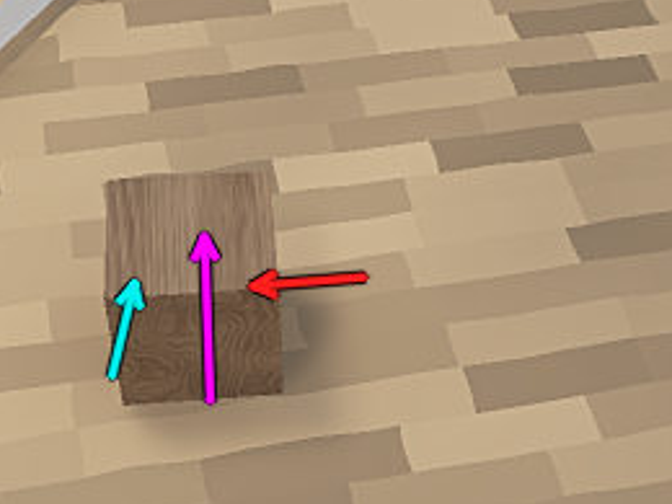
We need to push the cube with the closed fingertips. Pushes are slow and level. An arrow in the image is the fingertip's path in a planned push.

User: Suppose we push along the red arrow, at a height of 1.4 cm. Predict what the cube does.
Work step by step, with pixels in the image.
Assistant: The push goes from (363, 277) to (253, 286).
In the image, it goes mostly left.
The center of mass is at (196, 287). Projected to the push's height, it's at (199, 314).
The push's line passes above the center of mass.
Pushing left, above the center of mass, turns it counterclockwise.
Answer: It slides, and turns counterclockwise by about 20° (seen from above).
